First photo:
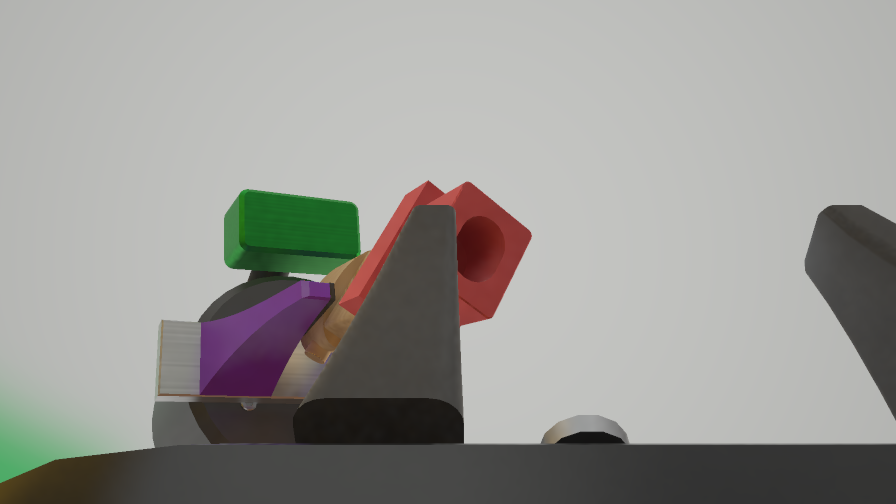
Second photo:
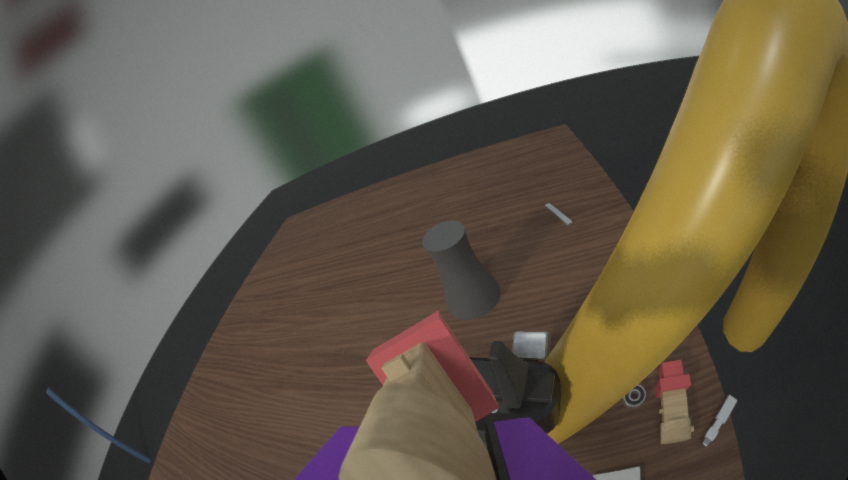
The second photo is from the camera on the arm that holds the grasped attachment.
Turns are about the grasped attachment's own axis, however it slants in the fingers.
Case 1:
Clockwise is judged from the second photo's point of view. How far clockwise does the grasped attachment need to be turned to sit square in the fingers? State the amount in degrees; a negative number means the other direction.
30

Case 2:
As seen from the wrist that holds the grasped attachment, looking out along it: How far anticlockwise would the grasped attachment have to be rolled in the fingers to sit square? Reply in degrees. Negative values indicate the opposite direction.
-30

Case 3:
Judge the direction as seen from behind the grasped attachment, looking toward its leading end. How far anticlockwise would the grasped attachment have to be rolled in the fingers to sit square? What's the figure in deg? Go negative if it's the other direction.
-30
